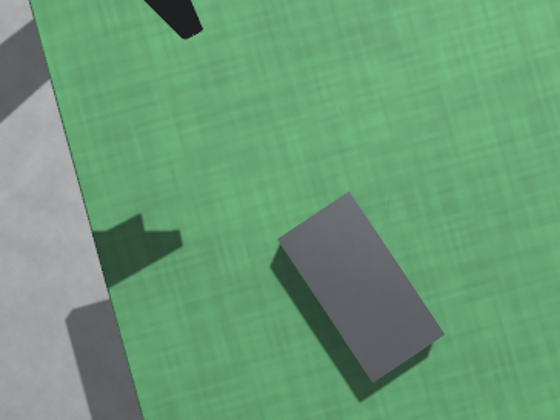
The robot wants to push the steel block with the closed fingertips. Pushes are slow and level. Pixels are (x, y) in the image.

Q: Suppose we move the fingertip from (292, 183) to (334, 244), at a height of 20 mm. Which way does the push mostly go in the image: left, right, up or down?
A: down

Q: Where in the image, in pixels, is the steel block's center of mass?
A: (360, 284)

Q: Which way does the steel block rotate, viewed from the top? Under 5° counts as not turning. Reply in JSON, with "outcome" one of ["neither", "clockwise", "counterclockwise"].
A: {"outcome": "neither"}
